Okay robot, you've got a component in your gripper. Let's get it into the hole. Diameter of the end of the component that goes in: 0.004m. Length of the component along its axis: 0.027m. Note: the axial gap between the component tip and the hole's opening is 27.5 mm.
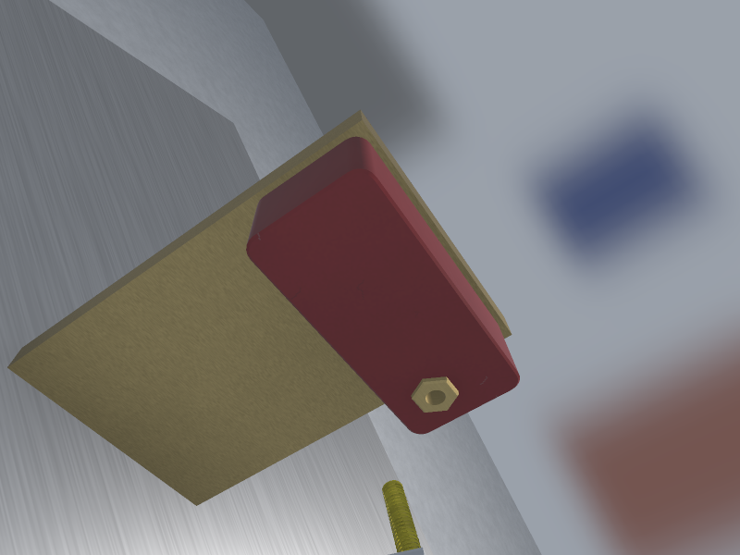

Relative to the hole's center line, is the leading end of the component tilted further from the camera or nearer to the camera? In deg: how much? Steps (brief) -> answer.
Leading end at [392, 487]
10 mm back along its center line: [403, 530]
If it were straight, that would be at [397, 537]
The difference has a component of 4.7 px nearer to the camera
At about 3.7 px/mm, that's 4.7 / 3.7 = 1.3 mm
Its back end leans asin(1.3 / 10) = 7° that way, so its leading end points further from the camera
Answer: Further, 7°

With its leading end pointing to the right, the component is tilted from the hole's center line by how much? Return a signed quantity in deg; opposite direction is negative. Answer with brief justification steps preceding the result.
Leading end at [392, 487]
10 mm back along its center line: [403, 530]
If it were straight, that would be at [397, 537]
The difference has a component of 7.4 px to the right
At about 5.92 px/mm, that's 7.4 / 5.92 = 1.2 mm
Its back end leans asin(1.2 / 10) = 7° that way, so its leading end points to the left
Answer: -7

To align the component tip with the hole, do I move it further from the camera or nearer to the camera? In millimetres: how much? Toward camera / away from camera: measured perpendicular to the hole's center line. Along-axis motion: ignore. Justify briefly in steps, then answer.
Leading end at [392, 487], hole at [435, 397]
Gap along the axis ≈ 27.5 mm
Pushed straight in, it lands at [381, 386]
Its miss has a component of 19.9 px nearer to the camera
Scale that way ≈ 3.29 px/mm
Offset = 19.9 / 3.29 = 6.0 mm
Answer: Further, 6.0 mm
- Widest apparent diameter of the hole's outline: 20 px
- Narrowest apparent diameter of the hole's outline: 15 px
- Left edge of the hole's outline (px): [425, 399]
